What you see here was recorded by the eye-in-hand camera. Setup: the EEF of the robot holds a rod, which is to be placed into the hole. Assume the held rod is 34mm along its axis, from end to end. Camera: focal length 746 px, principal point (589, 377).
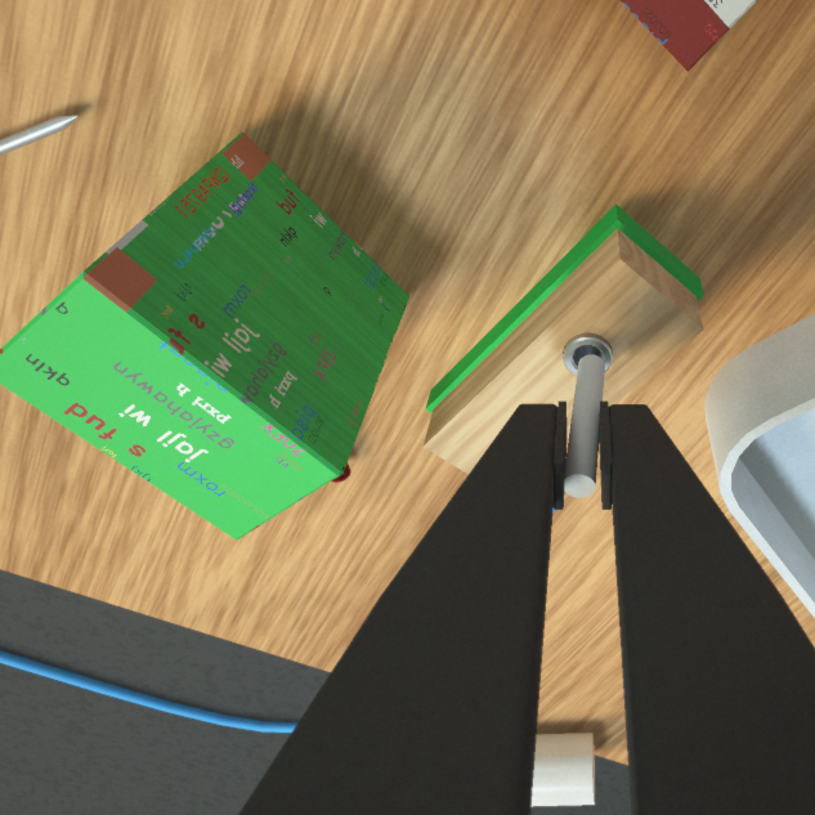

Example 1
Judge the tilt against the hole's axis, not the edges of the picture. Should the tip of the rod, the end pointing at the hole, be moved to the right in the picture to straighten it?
No

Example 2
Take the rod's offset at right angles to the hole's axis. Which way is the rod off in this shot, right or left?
It's off to the right.
